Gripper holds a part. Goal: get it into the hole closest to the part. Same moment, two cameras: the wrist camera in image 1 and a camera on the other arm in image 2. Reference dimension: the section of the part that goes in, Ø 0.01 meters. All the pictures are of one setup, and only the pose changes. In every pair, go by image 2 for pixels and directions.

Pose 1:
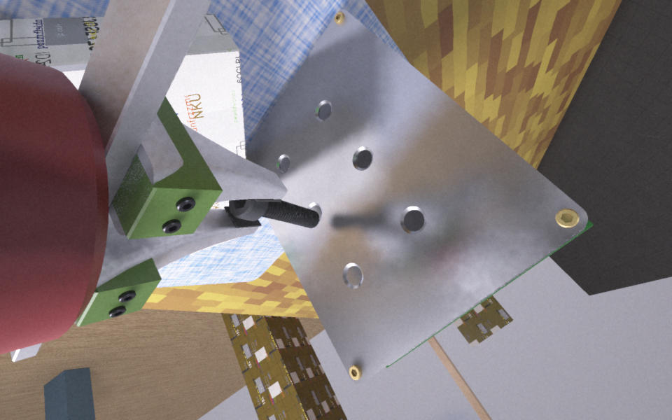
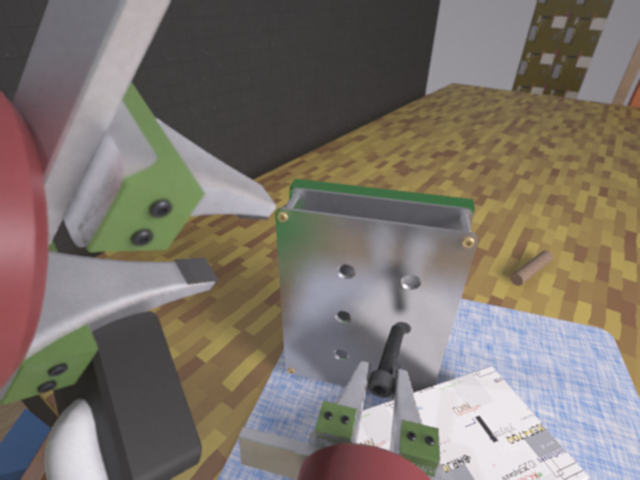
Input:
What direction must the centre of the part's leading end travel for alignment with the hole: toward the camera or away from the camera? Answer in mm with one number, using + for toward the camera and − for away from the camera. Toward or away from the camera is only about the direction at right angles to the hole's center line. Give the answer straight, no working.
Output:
-8.7
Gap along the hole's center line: 10.0 mm

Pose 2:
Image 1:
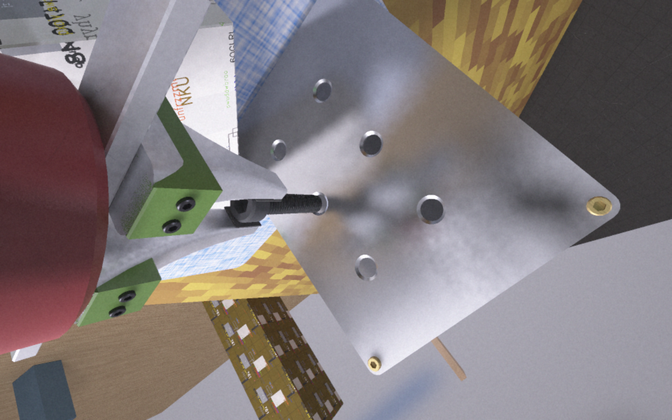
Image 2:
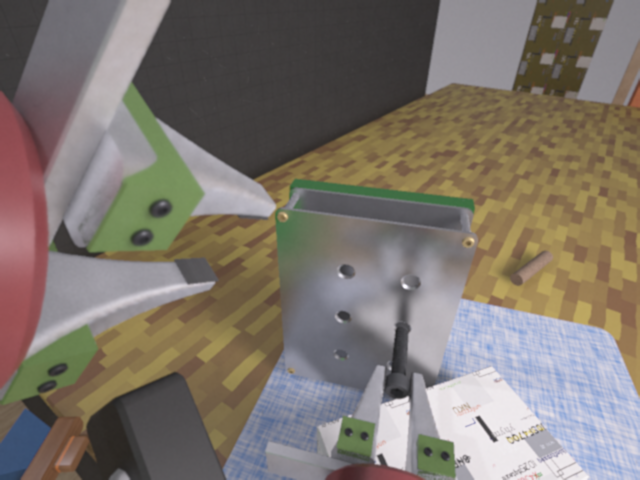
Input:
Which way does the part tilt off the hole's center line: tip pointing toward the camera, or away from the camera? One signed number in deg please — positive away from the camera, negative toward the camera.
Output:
0
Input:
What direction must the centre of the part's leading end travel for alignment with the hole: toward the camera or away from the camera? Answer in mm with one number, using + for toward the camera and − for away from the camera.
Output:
0.0
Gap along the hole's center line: 2.8 mm

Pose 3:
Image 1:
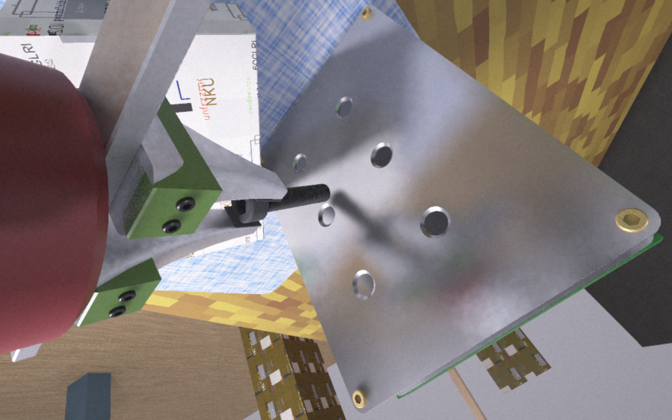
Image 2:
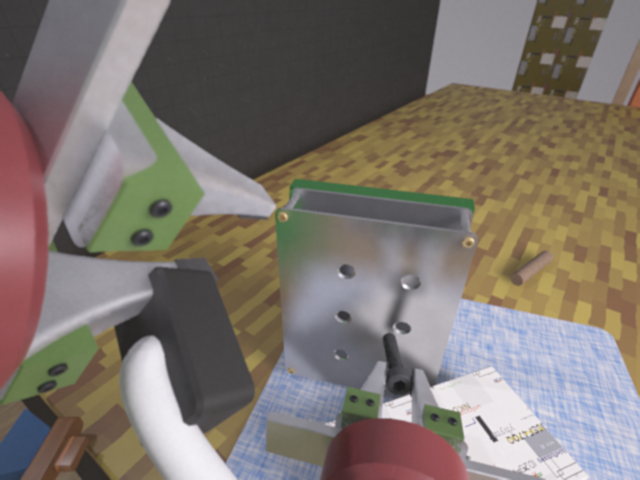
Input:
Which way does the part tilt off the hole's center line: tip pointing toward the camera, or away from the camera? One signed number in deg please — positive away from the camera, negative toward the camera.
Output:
+15
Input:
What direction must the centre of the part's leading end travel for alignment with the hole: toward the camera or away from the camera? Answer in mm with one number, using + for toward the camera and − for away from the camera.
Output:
+7.2
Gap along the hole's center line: 4.9 mm

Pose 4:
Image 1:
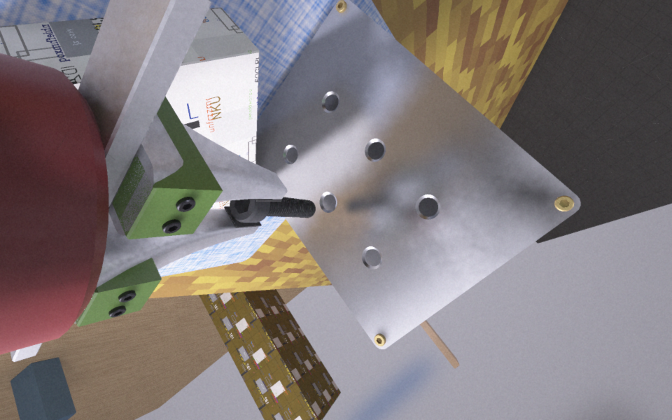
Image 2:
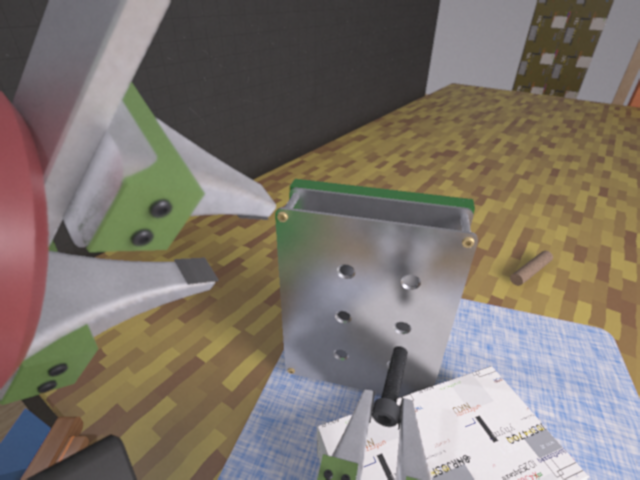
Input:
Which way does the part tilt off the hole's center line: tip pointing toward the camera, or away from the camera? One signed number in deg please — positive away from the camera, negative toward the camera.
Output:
0
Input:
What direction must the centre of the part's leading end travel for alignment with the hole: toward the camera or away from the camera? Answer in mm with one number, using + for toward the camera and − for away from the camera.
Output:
-4.5
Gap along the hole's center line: 24.9 mm
